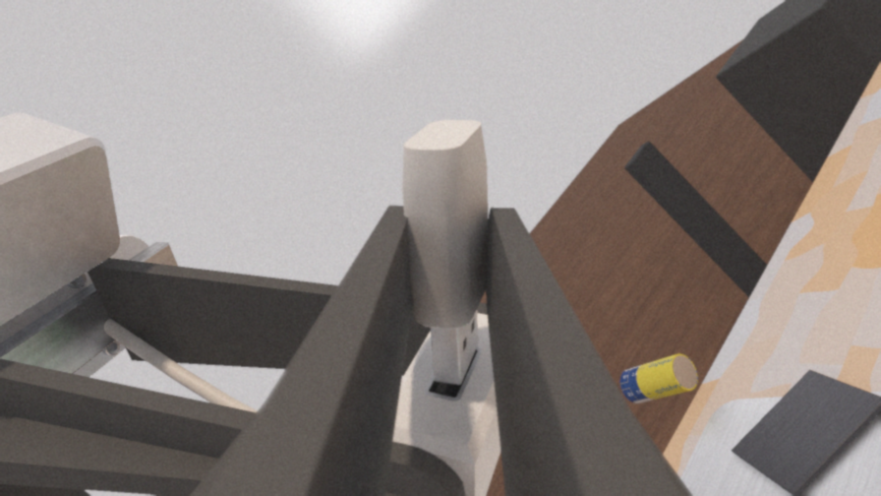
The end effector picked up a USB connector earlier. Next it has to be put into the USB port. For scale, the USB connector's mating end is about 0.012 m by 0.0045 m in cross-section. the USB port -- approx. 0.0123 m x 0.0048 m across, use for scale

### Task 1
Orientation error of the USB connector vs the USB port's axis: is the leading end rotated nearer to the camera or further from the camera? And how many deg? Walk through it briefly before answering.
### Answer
If it were straight, the USB connector would be seen about 49° from end-on
It's seen about 54° from end-on
Its back end leans 54 - 49 = 5° further from the camera, so its leading end points nearer to the camera
=> 5° nearer
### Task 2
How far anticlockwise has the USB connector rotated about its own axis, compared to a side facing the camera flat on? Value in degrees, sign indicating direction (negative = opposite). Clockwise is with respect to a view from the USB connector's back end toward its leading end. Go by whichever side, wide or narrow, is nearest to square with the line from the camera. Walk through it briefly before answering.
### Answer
Across its leading end, its midline runs from (444, 359) to (470, 363)
Square to the camera, that would run from (443, 362) to (470, 360)
So it's rolled about 18° clockwise
=> -18
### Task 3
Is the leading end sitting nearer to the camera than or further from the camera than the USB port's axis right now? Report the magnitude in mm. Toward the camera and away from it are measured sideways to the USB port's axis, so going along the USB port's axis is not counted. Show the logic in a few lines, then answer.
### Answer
Leading end at (457, 361), USB port at (454, 370)
Gap along the axis ≈ 0.6 mm
Pushed straight in, it lands at (457, 364)
Its miss has a component of 5.7 px further from the camera
Scale that way ≈ 4.03 px/mm
Offset = 5.7 / 4.03 = 1.4 mm
=> 1.4 mm further
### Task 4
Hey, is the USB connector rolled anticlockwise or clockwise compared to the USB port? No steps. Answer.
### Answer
anticlockwise
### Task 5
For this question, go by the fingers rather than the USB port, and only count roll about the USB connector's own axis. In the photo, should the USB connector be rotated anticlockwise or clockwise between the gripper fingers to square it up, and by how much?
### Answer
It should be rotated 16° anticlockwise between the fingers.
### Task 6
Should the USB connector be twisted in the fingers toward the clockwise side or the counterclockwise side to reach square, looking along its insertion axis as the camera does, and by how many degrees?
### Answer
the counterclockwise side, 16 degrees
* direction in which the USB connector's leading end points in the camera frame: [0.06, 0.90, 0.43]
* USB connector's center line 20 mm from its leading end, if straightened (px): (455, 259)
